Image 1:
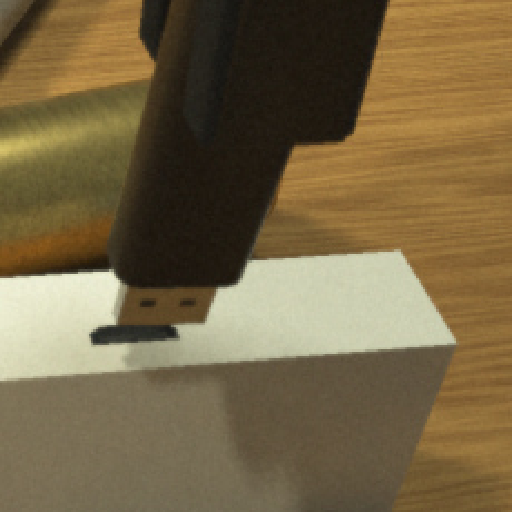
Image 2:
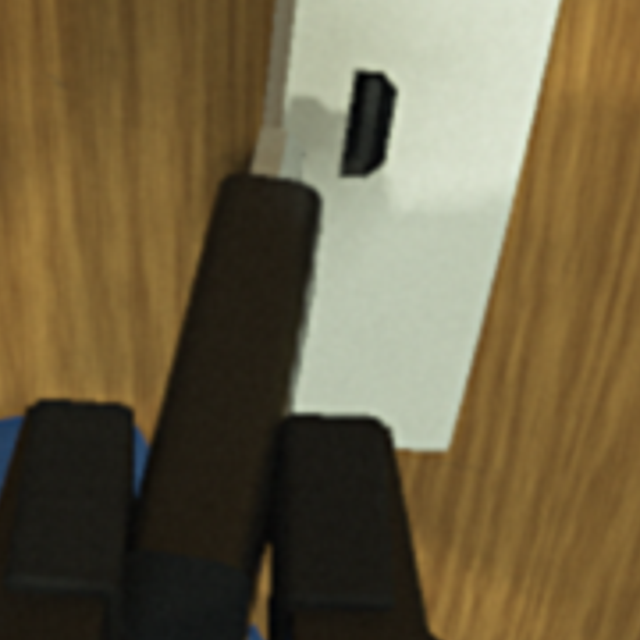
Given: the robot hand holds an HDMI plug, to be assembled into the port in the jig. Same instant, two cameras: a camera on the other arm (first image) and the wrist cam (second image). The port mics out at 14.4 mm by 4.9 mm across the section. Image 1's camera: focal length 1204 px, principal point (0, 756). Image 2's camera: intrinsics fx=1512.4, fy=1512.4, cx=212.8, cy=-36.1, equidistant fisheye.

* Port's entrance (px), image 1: (133, 332)
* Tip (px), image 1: (156, 315)
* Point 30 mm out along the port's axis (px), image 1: (159, 147)
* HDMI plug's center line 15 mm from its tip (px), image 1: (185, 229)
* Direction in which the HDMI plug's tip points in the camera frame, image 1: [-0.15, 0.47, 0.87]
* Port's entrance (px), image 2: (369, 126)
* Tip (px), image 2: (280, 178)
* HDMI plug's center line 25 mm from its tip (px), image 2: (238, 371)
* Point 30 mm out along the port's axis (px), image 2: (383, 326)
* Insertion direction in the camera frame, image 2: [0.04, -0.52, 0.85]
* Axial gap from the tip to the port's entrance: 10 mm
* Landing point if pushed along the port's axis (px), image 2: (280, 120)
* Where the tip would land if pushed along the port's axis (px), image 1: (148, 369)
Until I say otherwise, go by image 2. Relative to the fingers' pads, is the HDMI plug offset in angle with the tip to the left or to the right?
Right
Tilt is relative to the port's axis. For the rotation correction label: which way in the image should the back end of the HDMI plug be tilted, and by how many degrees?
Right, 8°
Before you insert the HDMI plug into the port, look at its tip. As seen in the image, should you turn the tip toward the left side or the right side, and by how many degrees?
The left side, 8 degrees
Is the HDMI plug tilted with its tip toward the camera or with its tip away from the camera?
It's tilted 5° with its tip toward the camera.
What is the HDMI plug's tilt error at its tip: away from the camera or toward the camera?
The tip is off by 5° toward the camera.
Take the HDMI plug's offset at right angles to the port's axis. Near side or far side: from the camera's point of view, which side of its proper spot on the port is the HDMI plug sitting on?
Near side
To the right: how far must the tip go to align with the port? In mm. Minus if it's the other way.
9
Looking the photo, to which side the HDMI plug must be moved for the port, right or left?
Right
